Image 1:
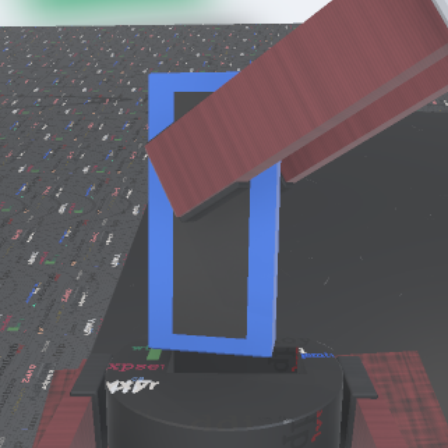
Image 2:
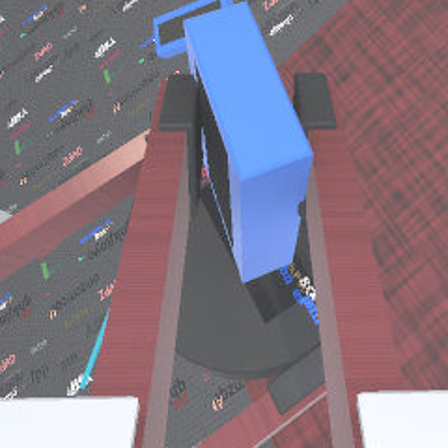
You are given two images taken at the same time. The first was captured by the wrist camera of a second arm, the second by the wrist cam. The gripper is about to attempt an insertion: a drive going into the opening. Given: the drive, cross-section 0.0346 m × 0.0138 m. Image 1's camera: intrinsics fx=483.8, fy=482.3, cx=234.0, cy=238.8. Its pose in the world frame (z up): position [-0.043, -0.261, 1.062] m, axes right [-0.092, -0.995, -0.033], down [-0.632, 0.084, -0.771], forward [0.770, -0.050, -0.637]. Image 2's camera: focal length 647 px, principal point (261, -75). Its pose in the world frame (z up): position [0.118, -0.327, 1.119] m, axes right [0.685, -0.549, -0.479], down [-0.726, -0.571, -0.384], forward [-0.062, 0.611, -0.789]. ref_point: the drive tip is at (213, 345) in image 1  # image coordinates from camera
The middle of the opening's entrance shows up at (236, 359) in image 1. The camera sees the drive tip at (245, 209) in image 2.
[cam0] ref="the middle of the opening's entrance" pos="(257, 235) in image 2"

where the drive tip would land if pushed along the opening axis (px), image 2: (246, 213)
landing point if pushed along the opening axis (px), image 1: (213, 358)
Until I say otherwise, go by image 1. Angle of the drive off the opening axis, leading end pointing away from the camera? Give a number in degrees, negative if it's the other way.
-4
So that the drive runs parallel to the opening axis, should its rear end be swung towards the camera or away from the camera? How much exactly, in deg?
towards, 4°
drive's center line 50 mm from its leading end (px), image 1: (216, 172)
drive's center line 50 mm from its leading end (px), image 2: (244, 135)
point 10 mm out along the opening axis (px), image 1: (237, 326)
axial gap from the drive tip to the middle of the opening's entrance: 4.0 mm
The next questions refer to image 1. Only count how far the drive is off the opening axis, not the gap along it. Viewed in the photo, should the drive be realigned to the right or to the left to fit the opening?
Right
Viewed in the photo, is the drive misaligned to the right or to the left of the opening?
Left
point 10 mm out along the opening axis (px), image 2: (255, 225)
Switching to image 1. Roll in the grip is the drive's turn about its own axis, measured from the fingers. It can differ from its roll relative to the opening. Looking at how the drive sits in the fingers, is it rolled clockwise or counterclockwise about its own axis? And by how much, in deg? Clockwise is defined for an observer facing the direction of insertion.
counterclockwise, 20°
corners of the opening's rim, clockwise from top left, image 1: (173, 346), (298, 347), (307, 373), (166, 372)
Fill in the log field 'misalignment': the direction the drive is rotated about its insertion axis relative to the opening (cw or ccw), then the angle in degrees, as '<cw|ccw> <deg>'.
cw 10
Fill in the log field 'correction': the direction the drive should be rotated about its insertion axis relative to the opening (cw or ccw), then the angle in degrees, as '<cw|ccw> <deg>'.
ccw 10
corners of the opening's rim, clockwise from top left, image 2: (196, 191), (249, 159), (323, 283), (265, 324)
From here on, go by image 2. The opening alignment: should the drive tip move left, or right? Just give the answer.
right
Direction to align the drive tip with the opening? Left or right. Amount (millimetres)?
right, 3.1 mm
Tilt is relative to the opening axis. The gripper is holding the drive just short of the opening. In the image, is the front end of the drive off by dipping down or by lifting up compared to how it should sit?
down
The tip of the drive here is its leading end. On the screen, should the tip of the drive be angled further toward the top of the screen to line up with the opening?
Yes
